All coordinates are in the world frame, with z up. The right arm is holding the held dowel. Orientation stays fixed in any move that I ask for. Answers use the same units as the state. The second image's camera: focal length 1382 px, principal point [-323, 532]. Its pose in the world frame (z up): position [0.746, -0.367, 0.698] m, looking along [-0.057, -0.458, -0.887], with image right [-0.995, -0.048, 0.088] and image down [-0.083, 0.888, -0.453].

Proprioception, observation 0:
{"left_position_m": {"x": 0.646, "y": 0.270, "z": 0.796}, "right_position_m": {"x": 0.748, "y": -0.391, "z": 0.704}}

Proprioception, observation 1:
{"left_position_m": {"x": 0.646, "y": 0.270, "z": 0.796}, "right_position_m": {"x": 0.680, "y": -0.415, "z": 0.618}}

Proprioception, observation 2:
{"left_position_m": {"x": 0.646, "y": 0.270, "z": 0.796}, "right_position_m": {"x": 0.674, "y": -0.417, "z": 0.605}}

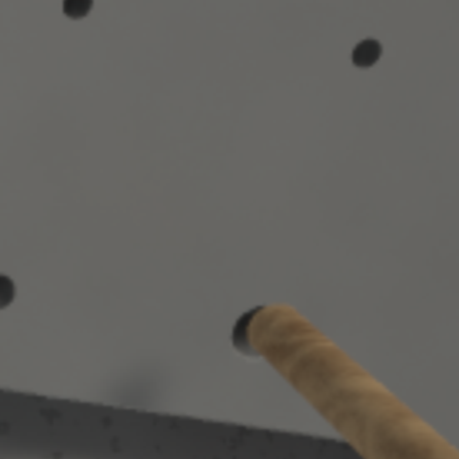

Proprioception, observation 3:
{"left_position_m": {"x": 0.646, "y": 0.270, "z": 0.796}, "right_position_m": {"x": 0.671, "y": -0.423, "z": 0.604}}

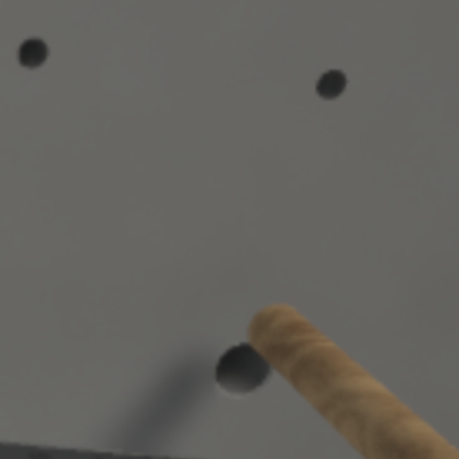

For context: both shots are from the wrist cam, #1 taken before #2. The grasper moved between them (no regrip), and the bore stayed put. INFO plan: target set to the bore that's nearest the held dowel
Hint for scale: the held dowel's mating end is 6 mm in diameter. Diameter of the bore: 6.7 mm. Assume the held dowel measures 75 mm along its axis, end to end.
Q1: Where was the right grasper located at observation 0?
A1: {"x": 0.748, "y": -0.391, "z": 0.704}
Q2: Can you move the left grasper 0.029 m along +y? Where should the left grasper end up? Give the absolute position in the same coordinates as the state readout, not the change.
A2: {"x": 0.646, "y": 0.299, "z": 0.796}
